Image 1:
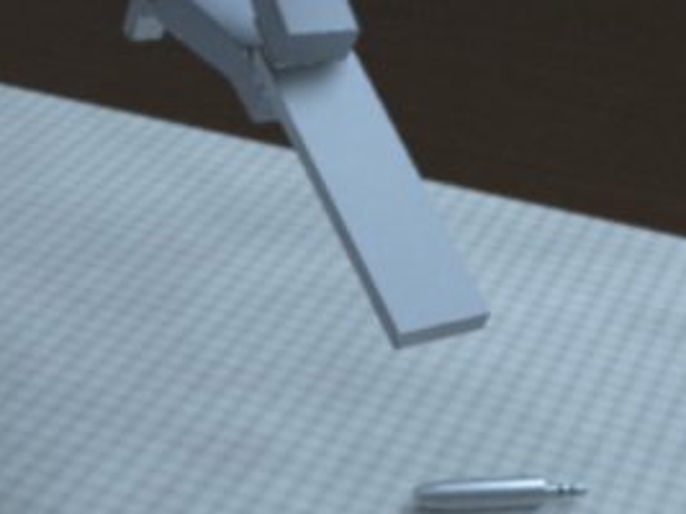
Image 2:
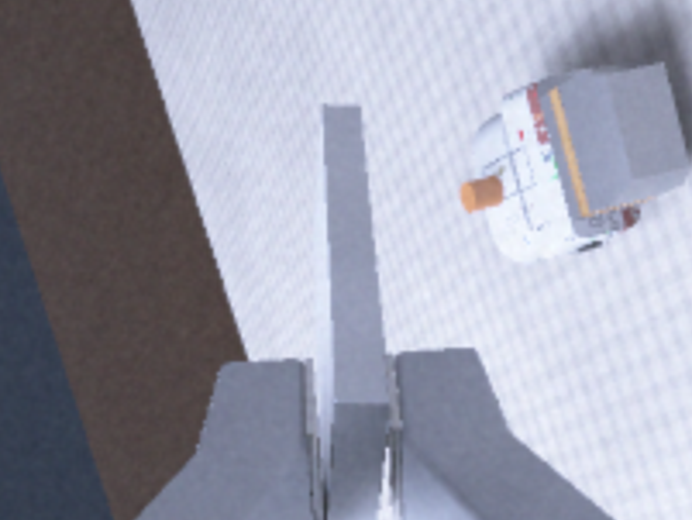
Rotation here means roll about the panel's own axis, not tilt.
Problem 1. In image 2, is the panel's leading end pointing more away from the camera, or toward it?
away

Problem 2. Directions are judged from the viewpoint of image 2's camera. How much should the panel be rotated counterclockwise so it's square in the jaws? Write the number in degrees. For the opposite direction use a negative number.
7
